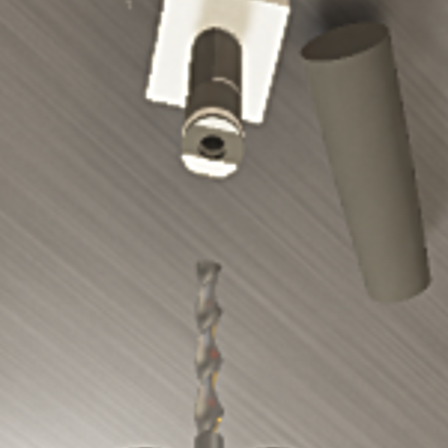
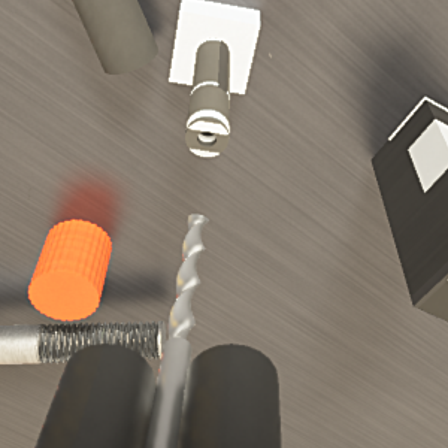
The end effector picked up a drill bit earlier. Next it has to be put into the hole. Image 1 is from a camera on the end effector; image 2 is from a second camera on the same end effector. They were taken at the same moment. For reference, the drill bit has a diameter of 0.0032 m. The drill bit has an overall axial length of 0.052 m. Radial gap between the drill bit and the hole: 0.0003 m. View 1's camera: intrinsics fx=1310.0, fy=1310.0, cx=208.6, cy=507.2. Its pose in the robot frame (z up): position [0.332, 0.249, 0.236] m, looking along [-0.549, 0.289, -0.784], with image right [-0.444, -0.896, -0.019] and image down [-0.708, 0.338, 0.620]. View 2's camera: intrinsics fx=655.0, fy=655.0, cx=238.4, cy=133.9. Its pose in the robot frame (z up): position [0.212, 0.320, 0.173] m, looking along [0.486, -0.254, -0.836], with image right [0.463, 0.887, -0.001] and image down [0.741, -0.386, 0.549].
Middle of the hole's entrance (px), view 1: x=212, y=148
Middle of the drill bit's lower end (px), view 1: x=209, y=265
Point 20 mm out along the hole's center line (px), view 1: x=209, y=215
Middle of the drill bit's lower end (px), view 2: x=198, y=218
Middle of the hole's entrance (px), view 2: x=207, y=138
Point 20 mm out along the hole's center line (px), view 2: x=202, y=207
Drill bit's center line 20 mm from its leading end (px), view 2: x=185, y=300
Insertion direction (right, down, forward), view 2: [0.00, -0.55, 0.84]
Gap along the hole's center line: 26.5 mm
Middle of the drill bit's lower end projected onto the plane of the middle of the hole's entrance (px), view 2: x=205, y=124
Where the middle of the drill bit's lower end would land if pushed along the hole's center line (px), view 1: x=212, y=171

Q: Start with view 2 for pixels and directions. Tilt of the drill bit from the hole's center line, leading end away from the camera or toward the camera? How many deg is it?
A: 10.6° away

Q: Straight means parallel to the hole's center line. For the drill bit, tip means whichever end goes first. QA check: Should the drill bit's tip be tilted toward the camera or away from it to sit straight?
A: The tip should be tilted 10.6° toward the camera.

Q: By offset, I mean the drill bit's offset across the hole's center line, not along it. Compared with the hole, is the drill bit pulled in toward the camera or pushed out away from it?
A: Pulled in

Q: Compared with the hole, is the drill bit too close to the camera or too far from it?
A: Too close

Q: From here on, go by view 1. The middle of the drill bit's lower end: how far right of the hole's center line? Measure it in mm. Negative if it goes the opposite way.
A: 0.2
